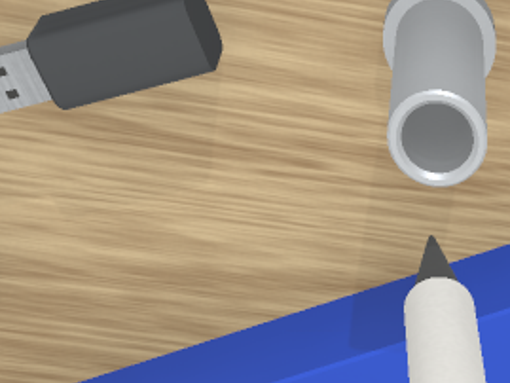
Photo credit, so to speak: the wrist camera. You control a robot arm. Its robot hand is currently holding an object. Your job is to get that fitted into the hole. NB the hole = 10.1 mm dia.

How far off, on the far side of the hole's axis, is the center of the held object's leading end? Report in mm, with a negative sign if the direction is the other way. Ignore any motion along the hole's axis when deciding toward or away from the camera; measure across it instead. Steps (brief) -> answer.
Leading end at [431, 238], hole at [437, 140]
Gap along the axis ≈ 15.1 mm
Pushed straight in, it lands at [432, 187]
Its miss has a component of 47.1 px further from the camera
Scale that way ≈ 6.82 px/mm
Offset = 47.1 / 6.82 = 6.9 mm
So: 6.9

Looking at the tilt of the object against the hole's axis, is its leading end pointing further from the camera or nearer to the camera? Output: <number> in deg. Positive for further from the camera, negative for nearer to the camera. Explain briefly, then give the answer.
Leading end at [431, 238]
30 mm back along its center line: [444, 357]
If it were straight, that would be at [428, 360]
The difference has a component of 3.6 px nearer to the camera
At about 7.31 px/mm, that's 3.6 / 7.31 = 0.5 mm
Its tail end leans asin(0.5 / 30) = 1° that way, so its leading end points further from the camera
So: 1

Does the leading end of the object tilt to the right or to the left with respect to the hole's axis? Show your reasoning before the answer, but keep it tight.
Leading end at [431, 238]
30 mm back along its center line: [444, 357]
If it were straight, that would be at [428, 360]
The difference has a component of 16.5 px to the right
At about 8.59 px/mm, that's 16.5 / 8.59 = 1.9 mm
Its tail end leans asin(1.9 / 30) = 4° that way, so its leading end points to the left
So: left

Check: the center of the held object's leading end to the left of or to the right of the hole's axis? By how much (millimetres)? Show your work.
Leading end at [431, 238], hole at [437, 140]
Gap along the axis ≈ 15.1 mm
Pushed straight in, it lands at [432, 187]
Its miss has a component of 3.4 px to the left
Scale that way ≈ 7.19 px/mm
Offset = 3.4 / 7.19 = 0.5 mm
So: left, 0.5 mm
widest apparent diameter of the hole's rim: 74 px
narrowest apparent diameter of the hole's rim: 69 px
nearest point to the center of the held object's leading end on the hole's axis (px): [436, 189]
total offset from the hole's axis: 6.9 mm
